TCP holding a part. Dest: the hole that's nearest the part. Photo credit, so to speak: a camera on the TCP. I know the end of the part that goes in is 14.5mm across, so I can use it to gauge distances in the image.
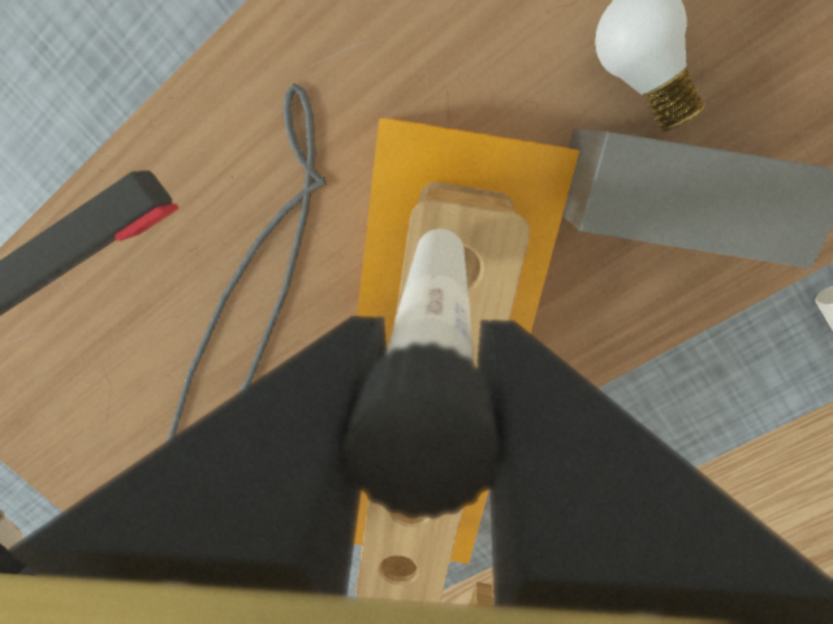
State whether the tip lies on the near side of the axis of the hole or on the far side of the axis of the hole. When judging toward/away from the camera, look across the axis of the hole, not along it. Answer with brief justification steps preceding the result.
Tip at [440, 251], hole at [456, 269]
Gap along the axis ≈ 7.4 mm
Pushed straight in, it lands at [440, 245]
Its miss has a component of 23.9 px to the near side
Scale that way ≈ 2.97 px/mm
Offset = 23.9 / 2.97 = 8.0 mm
Final answer: Near side

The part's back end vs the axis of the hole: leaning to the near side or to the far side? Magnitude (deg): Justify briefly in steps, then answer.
Tip at [440, 251]
50 mm back along its center line: [434, 308]
If it were straight, that would be at [434, 311]
The difference has a component of 3.1 px to the near side
At about 4.36 px/mm, that's 3.1 / 4.36 = 0.7 mm
Its back end leans asin(0.7 / 50) = 1° that way, so its tip points to the far side
Final answer: Near side, 1°

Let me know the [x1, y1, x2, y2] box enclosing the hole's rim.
[431, 246, 480, 292]

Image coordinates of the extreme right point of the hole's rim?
[481, 270]

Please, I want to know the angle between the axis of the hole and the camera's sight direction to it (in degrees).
17°

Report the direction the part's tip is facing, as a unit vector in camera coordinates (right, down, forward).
[0.07, -0.36, 0.93]

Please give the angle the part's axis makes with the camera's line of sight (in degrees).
14°

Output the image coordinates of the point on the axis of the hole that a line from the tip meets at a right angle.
[456, 276]
